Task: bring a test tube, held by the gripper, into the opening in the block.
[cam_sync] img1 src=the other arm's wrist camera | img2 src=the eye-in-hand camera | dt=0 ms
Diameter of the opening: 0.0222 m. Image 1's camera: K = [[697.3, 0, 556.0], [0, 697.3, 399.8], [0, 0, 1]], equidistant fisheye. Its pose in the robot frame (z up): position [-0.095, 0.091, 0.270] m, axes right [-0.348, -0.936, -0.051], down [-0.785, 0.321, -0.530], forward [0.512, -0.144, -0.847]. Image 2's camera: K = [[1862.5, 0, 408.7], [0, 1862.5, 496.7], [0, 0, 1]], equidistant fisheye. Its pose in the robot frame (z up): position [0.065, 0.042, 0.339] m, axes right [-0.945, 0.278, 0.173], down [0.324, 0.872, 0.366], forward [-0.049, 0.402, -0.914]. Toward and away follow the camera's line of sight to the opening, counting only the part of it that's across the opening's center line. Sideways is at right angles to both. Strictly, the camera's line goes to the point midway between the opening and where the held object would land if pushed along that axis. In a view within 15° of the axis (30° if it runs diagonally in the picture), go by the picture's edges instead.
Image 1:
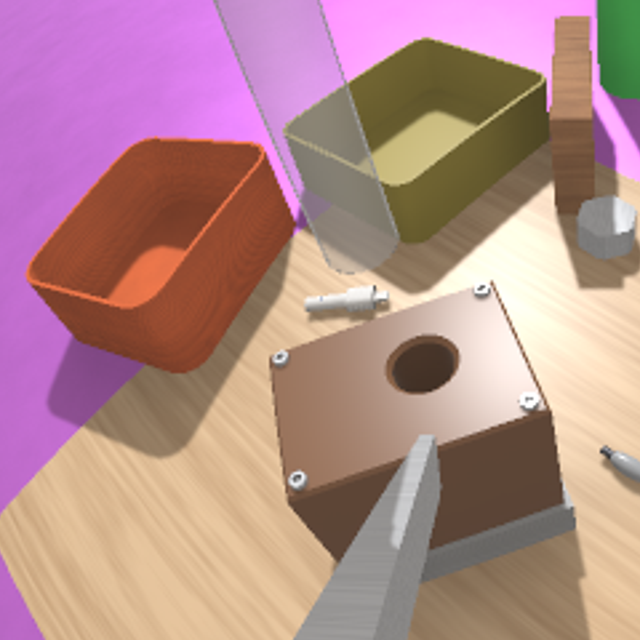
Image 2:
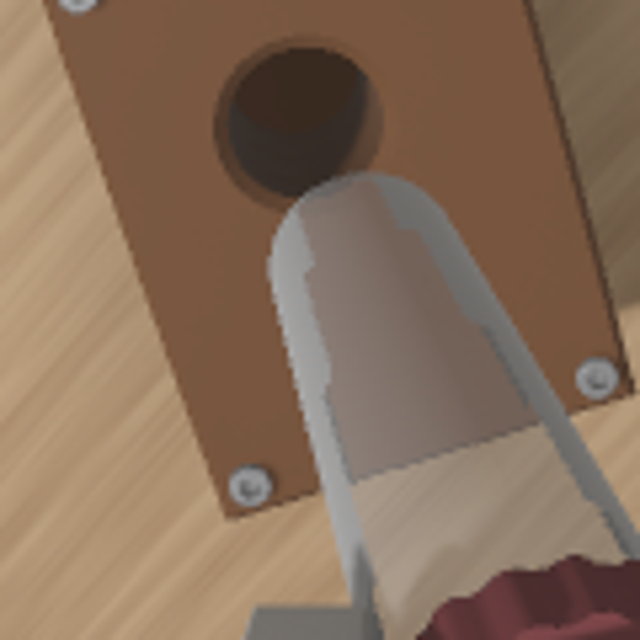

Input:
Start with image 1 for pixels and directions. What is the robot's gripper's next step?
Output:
Move the test tube 5 mm right and 2 mm away from the camera. Then guide it straight in.

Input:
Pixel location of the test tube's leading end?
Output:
x=362, y=248

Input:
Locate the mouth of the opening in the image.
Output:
x=422, y=363

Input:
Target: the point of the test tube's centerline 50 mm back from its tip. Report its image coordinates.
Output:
x=303, y=99

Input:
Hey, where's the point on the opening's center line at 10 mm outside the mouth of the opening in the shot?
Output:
x=415, y=344

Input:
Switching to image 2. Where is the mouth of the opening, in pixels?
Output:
x=306, y=126

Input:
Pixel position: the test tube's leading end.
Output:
x=364, y=262

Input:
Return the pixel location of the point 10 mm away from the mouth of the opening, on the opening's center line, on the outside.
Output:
x=310, y=141

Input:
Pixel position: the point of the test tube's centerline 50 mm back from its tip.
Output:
x=433, y=427

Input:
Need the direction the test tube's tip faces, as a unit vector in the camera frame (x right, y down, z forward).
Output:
[-0.14, -0.41, 0.90]

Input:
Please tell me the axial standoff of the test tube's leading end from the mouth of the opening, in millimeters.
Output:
56 mm

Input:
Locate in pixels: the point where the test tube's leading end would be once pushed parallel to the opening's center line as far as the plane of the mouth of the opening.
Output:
x=331, y=155

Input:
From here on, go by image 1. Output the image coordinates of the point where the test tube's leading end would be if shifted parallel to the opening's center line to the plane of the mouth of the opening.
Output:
x=409, y=373
